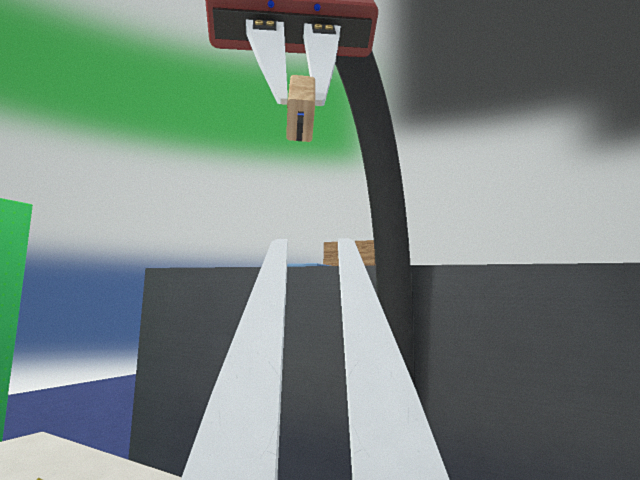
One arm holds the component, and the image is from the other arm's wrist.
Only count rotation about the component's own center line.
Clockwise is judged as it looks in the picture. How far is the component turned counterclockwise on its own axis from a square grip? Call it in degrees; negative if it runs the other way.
0
